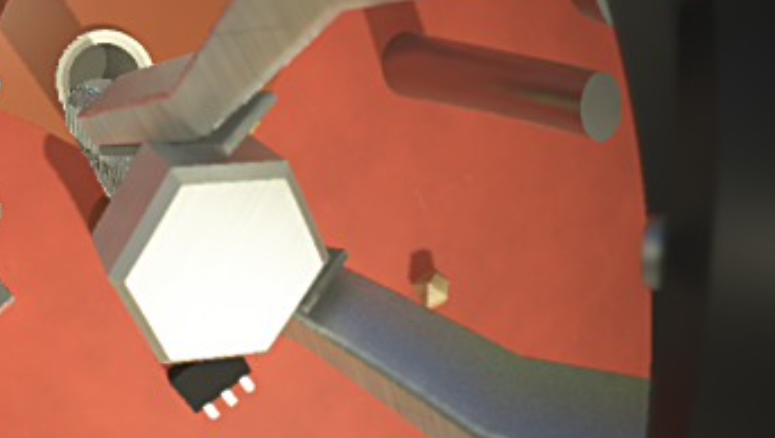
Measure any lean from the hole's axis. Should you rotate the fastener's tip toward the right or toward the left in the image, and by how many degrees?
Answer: Toward the right, 2.2°
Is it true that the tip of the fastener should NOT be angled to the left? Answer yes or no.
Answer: yes
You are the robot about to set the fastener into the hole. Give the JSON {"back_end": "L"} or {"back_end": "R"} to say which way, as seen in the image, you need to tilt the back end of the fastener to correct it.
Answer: {"back_end": "L"}
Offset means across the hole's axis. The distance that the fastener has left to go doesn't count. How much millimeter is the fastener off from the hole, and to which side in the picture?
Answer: 2.1 mm to the left
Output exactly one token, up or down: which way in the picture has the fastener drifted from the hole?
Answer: down
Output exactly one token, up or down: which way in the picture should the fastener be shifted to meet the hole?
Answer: up
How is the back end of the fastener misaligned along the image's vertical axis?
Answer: Tilted down
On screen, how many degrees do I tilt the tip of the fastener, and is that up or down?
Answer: 2.9°, down
